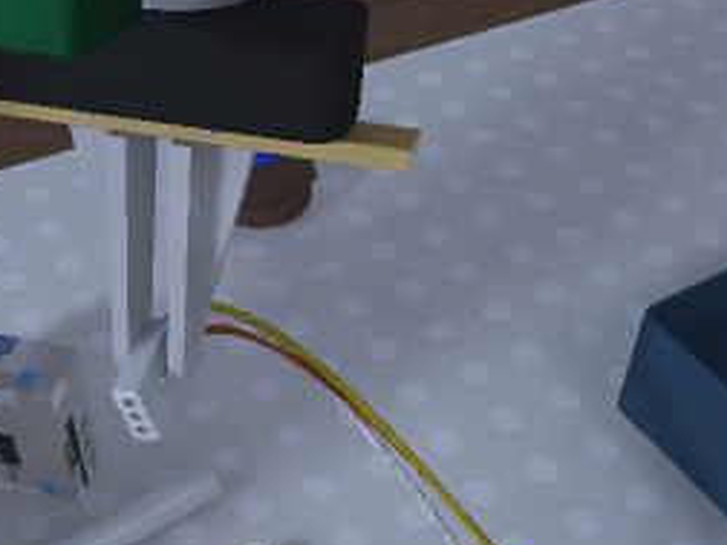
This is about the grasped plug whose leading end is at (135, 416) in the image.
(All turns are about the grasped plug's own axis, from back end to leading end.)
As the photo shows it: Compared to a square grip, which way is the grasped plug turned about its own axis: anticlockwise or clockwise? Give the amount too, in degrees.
13 deg anticlockwise
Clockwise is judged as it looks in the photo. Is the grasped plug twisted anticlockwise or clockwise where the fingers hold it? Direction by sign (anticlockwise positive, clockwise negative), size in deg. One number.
+13
